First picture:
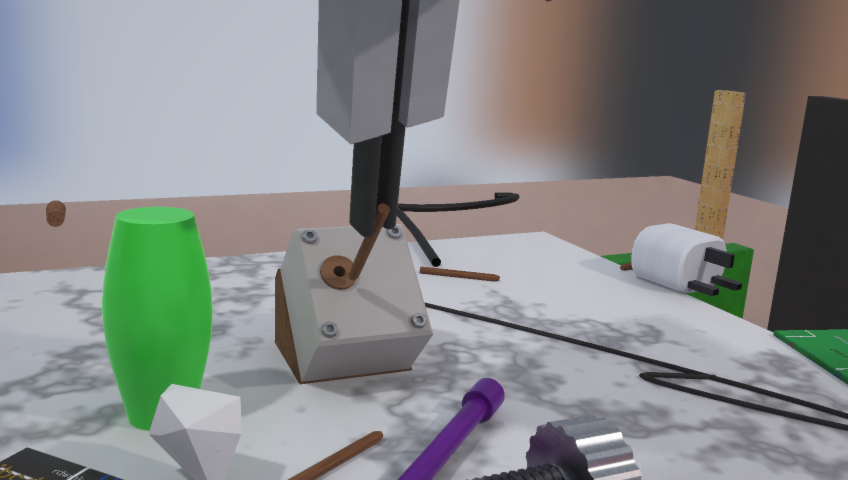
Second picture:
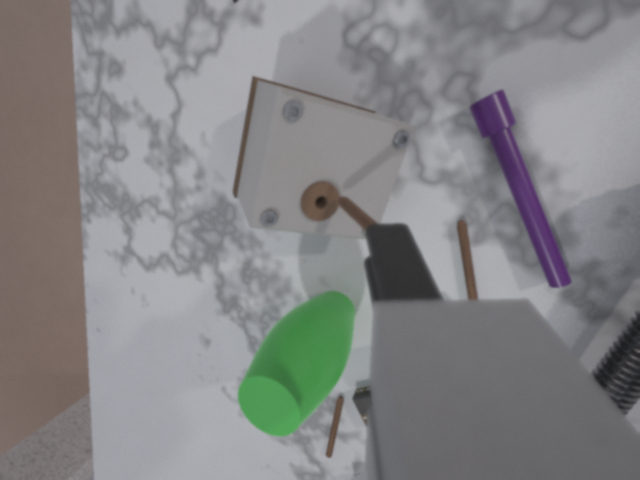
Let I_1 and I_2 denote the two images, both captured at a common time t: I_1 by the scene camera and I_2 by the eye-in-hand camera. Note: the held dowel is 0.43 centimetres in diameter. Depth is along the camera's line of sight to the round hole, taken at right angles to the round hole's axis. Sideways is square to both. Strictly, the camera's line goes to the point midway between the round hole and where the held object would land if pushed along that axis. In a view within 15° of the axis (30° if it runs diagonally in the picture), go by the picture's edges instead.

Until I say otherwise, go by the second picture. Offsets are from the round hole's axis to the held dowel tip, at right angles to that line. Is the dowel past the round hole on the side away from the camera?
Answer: Yes
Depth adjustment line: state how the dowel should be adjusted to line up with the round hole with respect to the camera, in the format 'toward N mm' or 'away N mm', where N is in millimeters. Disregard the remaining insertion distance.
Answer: toward 2.9 mm
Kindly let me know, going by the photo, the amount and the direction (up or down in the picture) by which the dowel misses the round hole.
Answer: Up, 5.7 mm
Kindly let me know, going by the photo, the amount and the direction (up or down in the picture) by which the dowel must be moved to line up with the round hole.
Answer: Down, 5.7 mm
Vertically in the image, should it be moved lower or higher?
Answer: Lower
